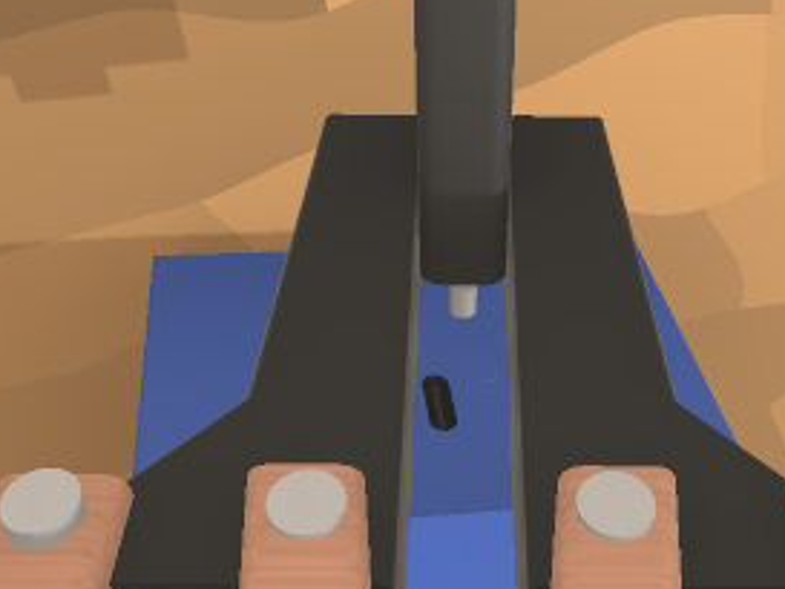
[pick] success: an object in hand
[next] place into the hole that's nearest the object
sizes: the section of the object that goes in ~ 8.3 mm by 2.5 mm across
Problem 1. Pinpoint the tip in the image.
[462, 289]
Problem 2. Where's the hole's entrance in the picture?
[439, 402]
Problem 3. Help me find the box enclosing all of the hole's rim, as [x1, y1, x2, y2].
[421, 375, 457, 430]
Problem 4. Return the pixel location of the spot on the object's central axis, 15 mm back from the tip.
[463, 162]
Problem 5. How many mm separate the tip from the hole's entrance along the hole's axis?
20 mm
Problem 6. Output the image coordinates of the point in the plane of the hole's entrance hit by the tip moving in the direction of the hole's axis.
[448, 445]
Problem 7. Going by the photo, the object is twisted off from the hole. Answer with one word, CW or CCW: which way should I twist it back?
CCW
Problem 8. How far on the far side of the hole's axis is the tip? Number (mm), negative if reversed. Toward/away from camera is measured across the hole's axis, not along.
-7
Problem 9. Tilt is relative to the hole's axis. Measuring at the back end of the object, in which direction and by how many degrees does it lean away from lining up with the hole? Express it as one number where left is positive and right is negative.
+4°
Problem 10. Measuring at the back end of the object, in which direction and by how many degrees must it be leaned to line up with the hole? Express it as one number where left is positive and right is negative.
-4°
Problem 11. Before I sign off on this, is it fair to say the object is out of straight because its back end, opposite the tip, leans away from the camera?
No
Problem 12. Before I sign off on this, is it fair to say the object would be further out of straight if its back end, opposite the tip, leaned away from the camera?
No
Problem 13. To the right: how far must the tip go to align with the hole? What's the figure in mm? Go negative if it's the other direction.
-1
